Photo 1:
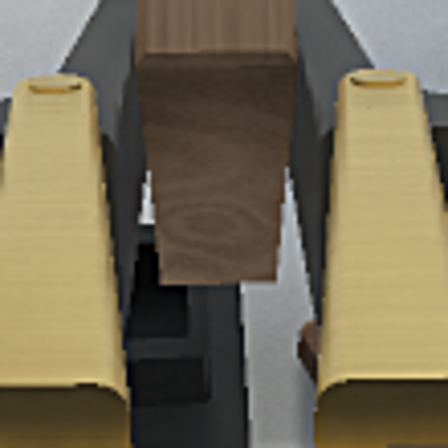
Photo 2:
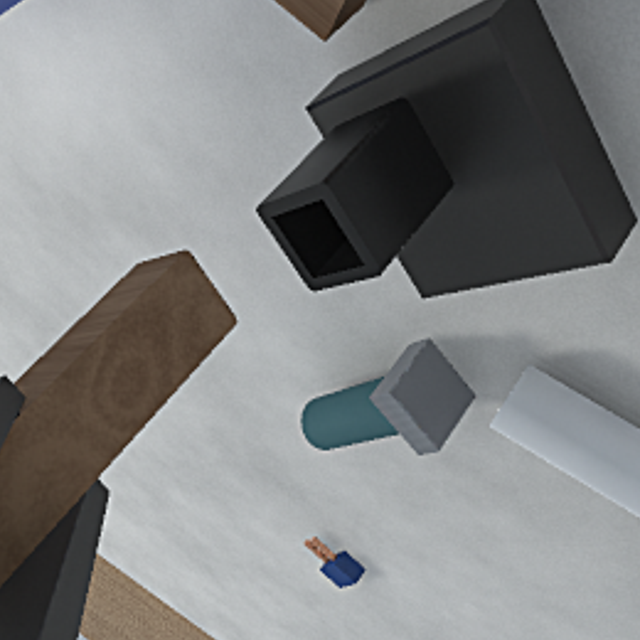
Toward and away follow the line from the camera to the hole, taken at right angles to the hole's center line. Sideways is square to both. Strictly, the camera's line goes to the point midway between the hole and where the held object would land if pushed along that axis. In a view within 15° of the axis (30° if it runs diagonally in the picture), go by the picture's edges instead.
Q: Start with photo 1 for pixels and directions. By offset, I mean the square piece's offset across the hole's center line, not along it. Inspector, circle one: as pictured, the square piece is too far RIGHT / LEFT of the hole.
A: Right
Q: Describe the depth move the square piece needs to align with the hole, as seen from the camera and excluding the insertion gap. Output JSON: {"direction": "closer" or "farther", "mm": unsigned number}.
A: {"direction": "farther", "mm": 4}
